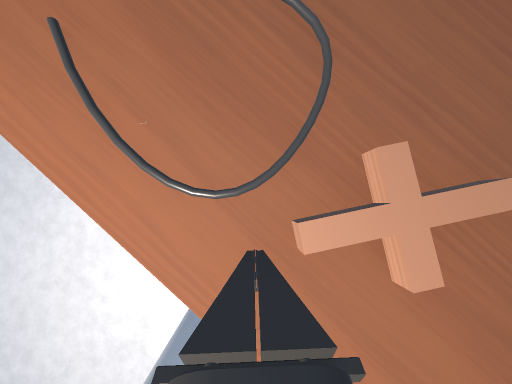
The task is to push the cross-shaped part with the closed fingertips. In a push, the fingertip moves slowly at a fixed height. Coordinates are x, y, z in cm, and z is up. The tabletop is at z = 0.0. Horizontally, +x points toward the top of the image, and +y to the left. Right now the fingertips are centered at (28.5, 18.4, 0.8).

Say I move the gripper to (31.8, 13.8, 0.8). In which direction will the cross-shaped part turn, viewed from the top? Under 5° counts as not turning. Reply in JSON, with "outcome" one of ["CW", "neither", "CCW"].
{"outcome": "CW"}

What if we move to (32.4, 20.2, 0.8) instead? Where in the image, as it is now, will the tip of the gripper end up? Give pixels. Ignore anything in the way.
(230, 201)
